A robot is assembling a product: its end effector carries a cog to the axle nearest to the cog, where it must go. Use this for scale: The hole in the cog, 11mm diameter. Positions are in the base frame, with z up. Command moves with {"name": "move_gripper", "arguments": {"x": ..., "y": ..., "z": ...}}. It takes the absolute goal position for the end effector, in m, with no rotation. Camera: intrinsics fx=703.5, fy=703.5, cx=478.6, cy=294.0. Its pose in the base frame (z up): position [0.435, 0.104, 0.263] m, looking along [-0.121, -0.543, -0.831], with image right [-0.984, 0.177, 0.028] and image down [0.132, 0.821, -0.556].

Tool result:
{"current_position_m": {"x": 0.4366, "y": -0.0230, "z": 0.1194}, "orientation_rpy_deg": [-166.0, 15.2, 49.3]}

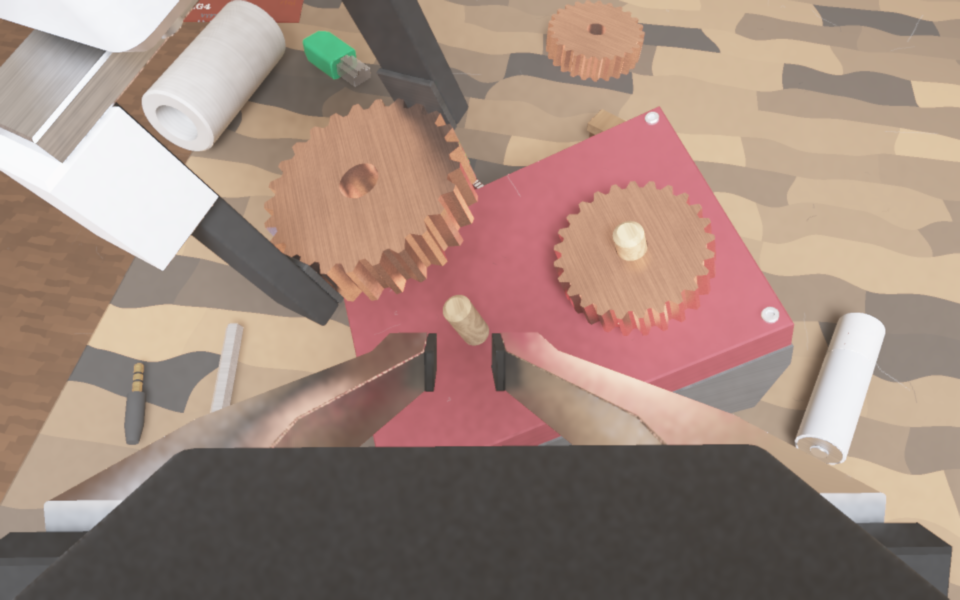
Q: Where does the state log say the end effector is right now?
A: {"x": 0.4366, "y": -0.0230, "z": 0.1194}
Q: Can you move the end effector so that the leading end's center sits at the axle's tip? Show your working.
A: Now at {"x": 0.4366, "y": -0.0230, "z": 0.1194}
Move by {"x": -0.0207, "y": -0.0027, "z": -0.0567}
x: 0.4366 - 0.0207 = 0.4159
y: -0.0230 - 0.0027 = -0.0257
z: 0.1194 - 0.0567 = 0.0627
=> {"name": "move_gripper", "arguments": {"x": 0.4159, "y": -0.0257, "z": 0.0627}}
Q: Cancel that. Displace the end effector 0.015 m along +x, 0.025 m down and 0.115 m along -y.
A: {"name": "move_gripper", "arguments": {"x": 0.4516, "y": -0.1380, "z": 0.0944}}
